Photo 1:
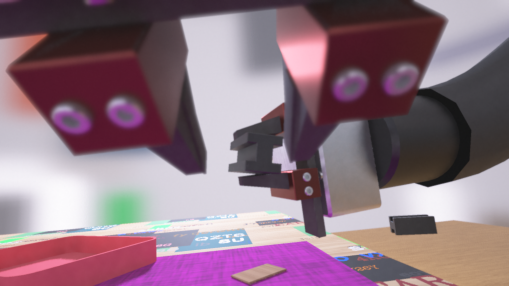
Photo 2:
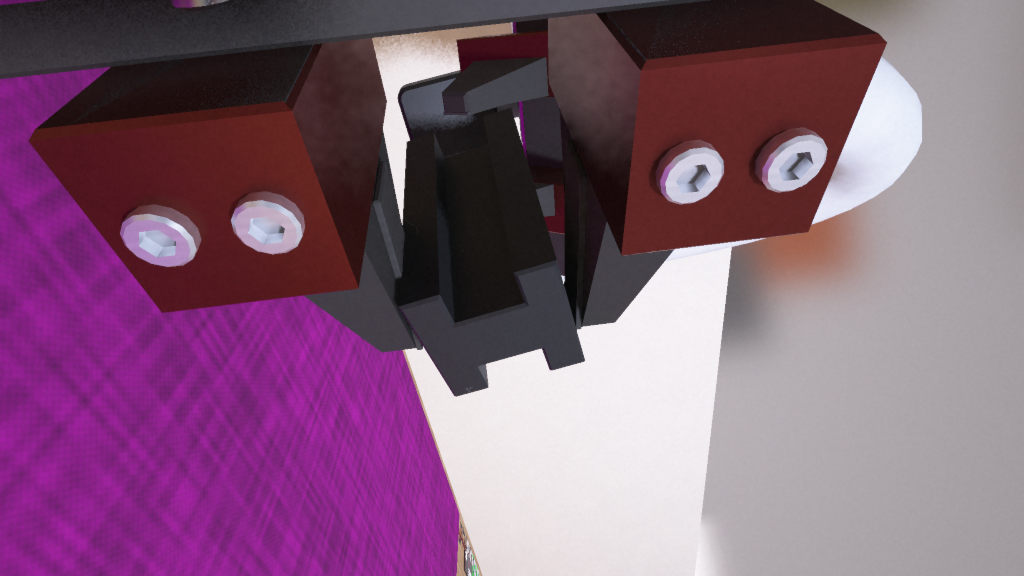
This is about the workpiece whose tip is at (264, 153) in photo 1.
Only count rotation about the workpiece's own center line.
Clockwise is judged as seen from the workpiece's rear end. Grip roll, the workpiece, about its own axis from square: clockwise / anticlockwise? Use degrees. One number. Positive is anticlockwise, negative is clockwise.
12
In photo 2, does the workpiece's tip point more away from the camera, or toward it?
Away
